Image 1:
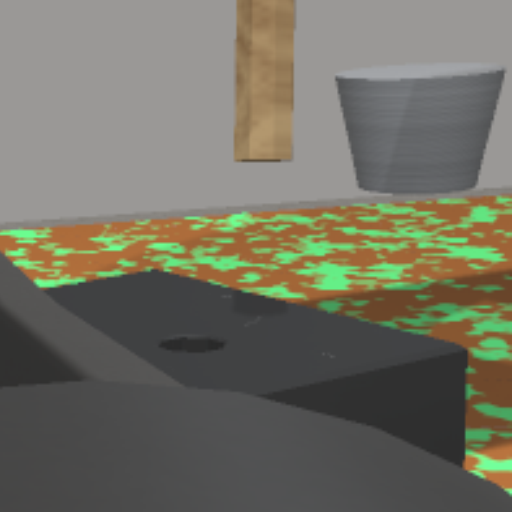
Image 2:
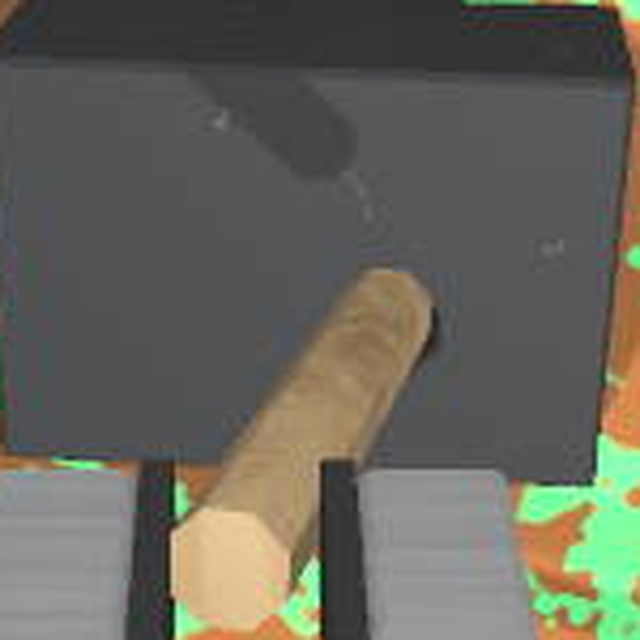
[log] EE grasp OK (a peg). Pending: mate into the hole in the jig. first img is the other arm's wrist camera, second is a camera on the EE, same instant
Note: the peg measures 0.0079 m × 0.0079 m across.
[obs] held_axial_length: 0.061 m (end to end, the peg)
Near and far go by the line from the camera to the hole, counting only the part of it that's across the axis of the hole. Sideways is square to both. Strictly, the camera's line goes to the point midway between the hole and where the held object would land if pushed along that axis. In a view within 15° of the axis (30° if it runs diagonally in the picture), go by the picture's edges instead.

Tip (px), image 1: [263, 160]
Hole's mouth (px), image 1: [191, 343]
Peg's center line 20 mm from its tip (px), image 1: [265, 26]
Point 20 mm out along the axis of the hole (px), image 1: [189, 212]
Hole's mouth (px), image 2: [395, 331]
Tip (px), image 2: [387, 311]
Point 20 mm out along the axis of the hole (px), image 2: [388, 415]
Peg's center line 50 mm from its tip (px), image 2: [267, 504]
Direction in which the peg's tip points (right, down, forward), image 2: [0.23, -0.31, 0.92]
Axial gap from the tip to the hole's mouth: 25.9 mm
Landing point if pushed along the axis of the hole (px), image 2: [396, 210]
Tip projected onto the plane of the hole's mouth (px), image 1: [263, 327]

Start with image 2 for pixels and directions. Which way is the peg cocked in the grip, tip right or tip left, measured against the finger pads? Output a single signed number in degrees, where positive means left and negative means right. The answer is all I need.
-13

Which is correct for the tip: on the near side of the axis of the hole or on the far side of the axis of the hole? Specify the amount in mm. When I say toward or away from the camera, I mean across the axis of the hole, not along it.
Near side, 13.9 mm

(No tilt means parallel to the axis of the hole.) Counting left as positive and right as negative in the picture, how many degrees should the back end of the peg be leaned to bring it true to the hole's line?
-8°

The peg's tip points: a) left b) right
b

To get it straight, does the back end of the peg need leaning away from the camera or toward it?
Away from the camera

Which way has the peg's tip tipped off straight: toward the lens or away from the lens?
Away from the lens, by 8°.
